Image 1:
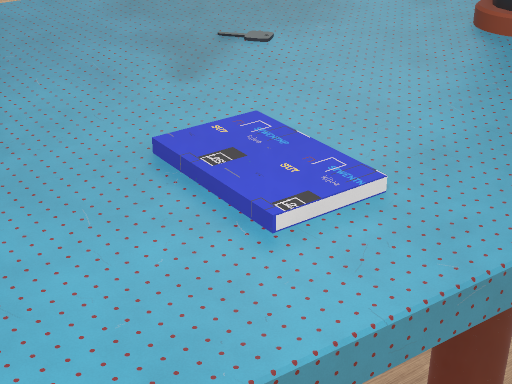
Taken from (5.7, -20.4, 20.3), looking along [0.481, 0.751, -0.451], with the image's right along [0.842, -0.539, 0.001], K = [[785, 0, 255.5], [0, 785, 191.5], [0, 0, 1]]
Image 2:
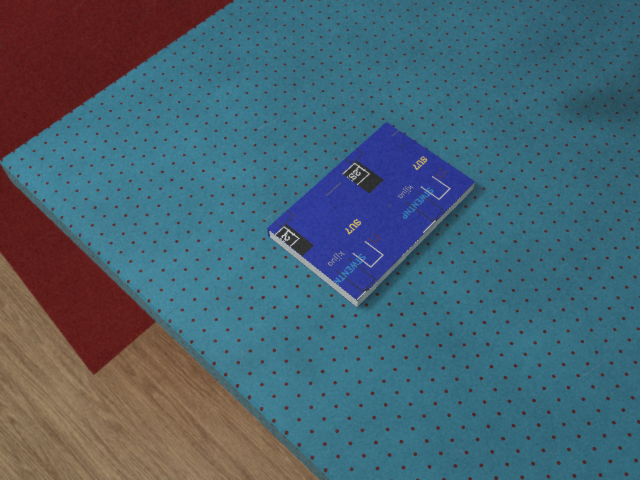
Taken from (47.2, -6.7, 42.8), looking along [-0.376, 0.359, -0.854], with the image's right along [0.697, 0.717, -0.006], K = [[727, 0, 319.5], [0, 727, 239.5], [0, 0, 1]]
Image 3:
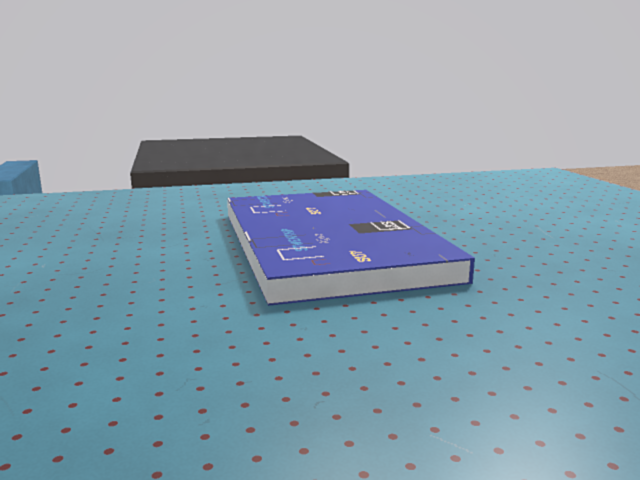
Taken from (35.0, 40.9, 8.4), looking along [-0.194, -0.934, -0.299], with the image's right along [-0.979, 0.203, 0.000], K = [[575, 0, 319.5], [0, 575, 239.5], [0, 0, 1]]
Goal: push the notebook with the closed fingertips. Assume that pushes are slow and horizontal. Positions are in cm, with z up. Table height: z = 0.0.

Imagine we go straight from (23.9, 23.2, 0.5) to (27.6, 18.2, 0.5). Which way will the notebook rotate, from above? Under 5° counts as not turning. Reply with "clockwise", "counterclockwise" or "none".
none

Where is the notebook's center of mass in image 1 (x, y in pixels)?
(263, 163)
